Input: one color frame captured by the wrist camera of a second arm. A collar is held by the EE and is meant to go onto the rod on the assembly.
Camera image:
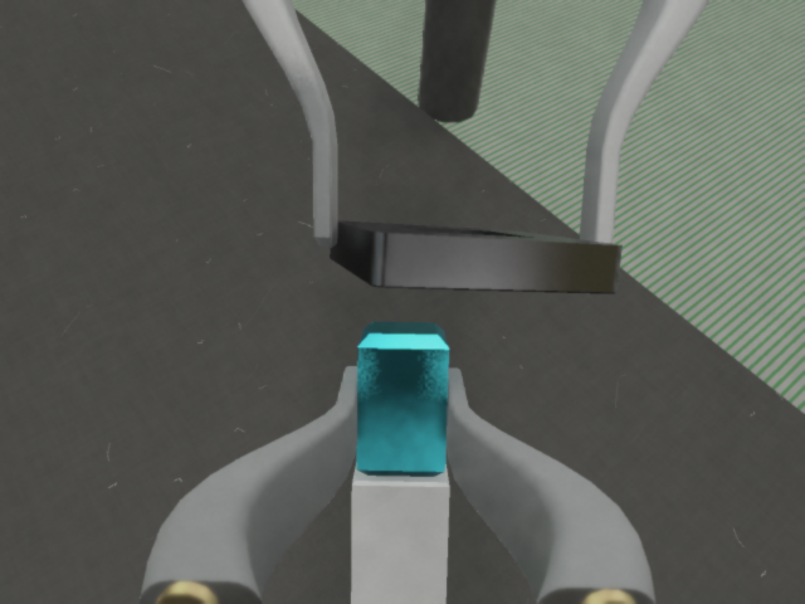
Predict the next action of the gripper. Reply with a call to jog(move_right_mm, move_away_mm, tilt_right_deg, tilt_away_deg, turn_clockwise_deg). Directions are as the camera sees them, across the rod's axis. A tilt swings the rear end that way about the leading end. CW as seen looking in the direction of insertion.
jog(-9.6, -1.3, -3, 0, 16)

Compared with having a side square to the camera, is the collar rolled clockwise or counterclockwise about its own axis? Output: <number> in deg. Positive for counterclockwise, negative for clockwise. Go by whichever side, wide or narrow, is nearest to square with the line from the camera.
21.0

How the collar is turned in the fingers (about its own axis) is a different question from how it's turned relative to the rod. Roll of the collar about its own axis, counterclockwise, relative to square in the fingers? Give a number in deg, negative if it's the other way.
15.8
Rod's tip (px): (403, 328)
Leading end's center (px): (457, 274)
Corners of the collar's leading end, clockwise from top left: (328, 258), (511, 265), (622, 294), (371, 287)
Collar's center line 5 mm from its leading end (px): (459, 247)
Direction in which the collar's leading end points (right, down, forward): [-0.07, 0.99, 0.15]
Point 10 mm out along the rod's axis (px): (404, 274)
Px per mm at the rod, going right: 5.4
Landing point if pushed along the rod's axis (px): (455, 328)
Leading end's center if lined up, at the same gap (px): (404, 273)
